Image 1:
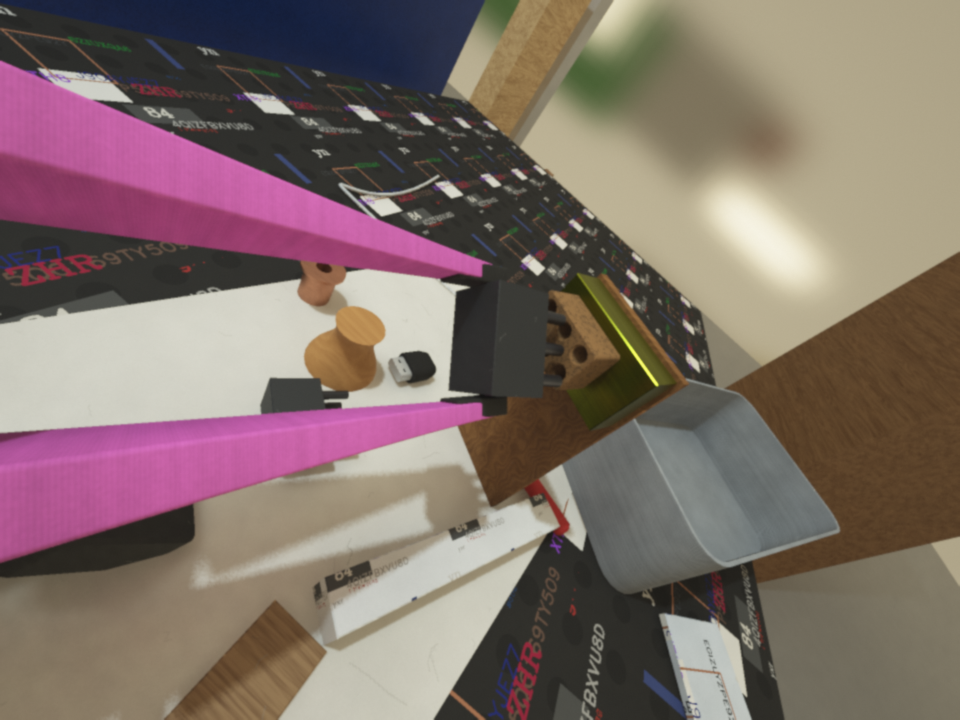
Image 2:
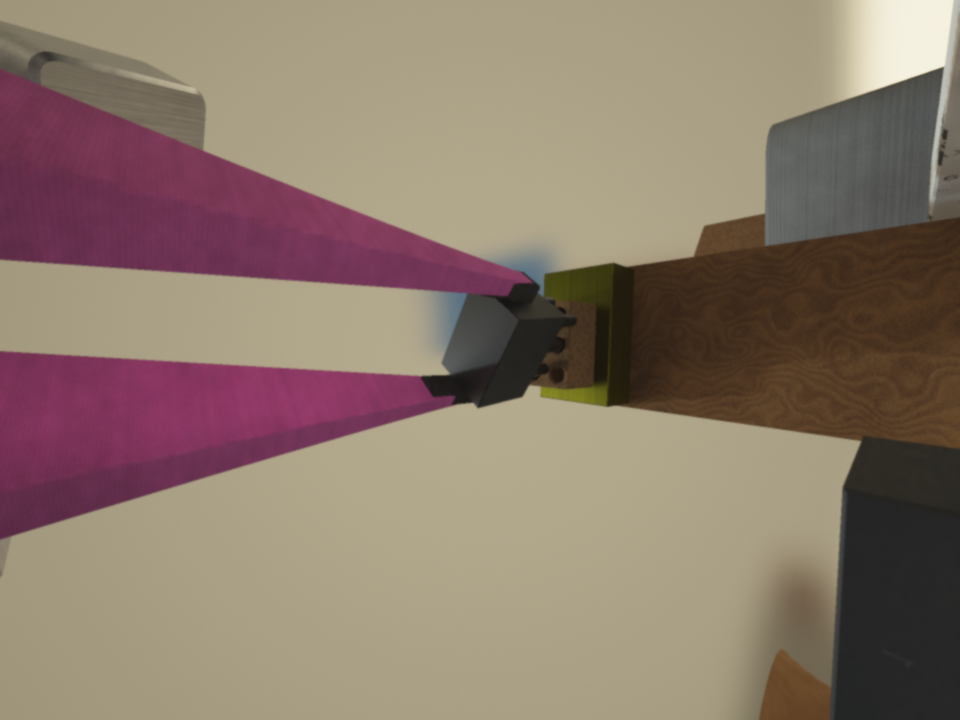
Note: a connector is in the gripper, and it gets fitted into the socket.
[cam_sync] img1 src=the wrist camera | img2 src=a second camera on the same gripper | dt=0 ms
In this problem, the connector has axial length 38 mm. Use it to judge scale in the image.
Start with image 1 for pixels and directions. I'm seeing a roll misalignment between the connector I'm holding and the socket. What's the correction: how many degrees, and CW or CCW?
36° CCW
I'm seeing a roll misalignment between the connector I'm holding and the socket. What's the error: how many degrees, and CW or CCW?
36° CW
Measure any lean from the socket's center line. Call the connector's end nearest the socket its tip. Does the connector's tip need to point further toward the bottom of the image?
No
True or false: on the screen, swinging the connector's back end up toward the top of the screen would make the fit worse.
True
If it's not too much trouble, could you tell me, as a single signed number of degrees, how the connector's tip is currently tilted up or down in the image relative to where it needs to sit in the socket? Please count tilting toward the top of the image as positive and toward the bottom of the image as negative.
-5°
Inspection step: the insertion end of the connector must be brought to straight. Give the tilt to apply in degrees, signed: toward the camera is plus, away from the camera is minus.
-4°
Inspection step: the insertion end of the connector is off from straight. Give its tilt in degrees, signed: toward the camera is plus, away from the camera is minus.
4°
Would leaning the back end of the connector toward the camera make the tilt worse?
No
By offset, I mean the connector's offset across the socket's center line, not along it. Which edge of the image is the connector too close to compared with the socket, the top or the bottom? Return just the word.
bottom
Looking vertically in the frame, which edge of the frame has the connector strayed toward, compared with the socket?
The bottom edge
